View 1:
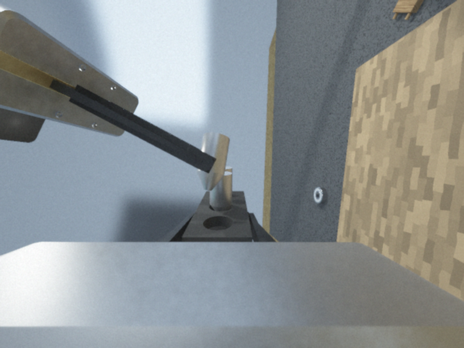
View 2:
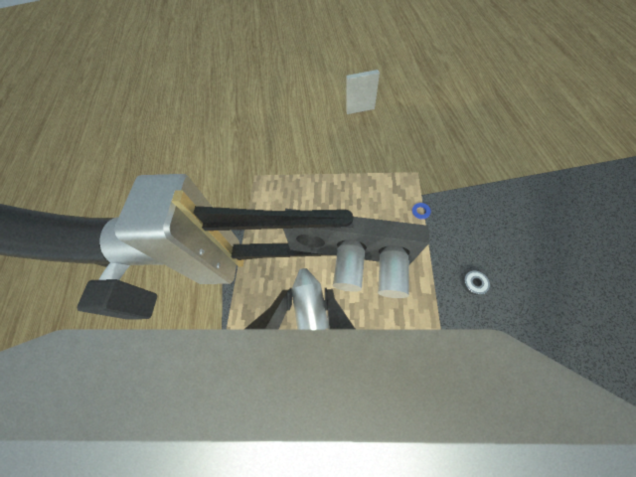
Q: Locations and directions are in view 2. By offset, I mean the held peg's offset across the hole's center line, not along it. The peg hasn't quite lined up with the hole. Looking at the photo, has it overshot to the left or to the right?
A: It has overshot to the left.
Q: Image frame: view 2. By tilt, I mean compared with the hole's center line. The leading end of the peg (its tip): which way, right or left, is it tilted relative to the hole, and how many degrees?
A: Left, 21°
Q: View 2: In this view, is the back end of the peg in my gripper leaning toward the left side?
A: No
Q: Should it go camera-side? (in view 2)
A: No.
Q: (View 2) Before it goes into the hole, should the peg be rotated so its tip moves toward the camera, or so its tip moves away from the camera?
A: It should be rotated so its tip moves away from the camera.
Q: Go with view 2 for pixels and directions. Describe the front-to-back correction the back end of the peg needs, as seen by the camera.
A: Leaning toward the camera
